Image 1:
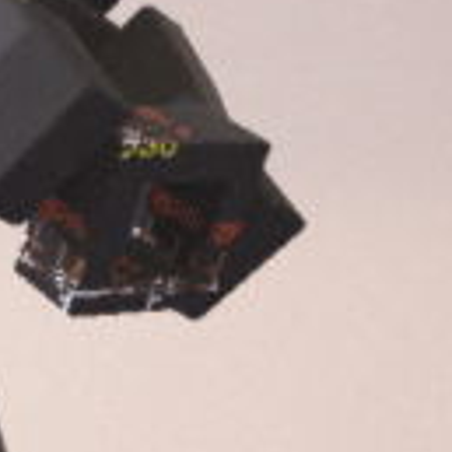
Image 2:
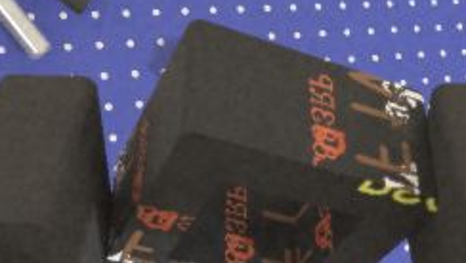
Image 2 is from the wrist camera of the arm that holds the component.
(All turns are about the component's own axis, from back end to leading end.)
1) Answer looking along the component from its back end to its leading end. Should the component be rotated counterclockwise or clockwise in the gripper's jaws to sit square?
counterclockwise
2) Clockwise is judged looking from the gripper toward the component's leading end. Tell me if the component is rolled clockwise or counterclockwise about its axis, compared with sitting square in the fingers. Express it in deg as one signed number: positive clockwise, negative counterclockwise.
24.1
